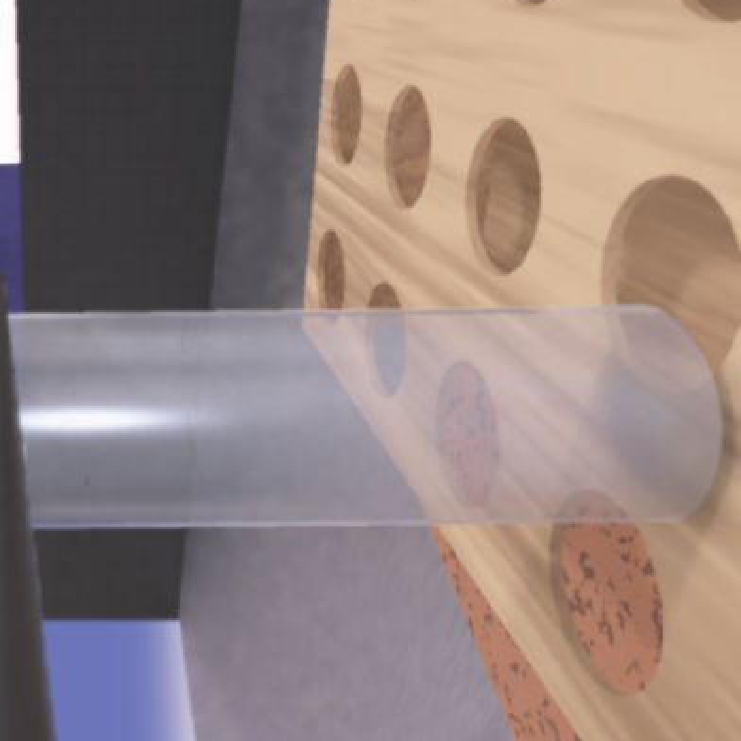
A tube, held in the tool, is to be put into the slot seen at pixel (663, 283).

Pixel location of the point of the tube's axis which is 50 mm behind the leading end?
[254, 416]

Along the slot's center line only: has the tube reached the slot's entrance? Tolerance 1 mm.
yes

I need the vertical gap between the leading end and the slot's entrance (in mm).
0.8 mm

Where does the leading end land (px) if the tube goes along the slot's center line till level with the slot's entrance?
[661, 411]

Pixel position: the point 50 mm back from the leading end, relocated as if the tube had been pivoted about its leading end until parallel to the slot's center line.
[255, 411]

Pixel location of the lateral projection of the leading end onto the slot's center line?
[657, 283]

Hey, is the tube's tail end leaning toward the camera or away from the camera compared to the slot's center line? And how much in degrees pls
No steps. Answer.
away, 1.1°

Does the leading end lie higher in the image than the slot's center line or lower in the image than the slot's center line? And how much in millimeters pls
lower, 15.9 mm

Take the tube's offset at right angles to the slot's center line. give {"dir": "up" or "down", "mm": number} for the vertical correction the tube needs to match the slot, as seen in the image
{"dir": "up", "mm": 15.9}

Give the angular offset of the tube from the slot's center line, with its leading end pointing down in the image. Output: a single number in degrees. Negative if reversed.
-0.8

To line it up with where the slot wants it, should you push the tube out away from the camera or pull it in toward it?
Pull in

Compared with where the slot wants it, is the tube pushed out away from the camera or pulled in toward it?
Pushed out
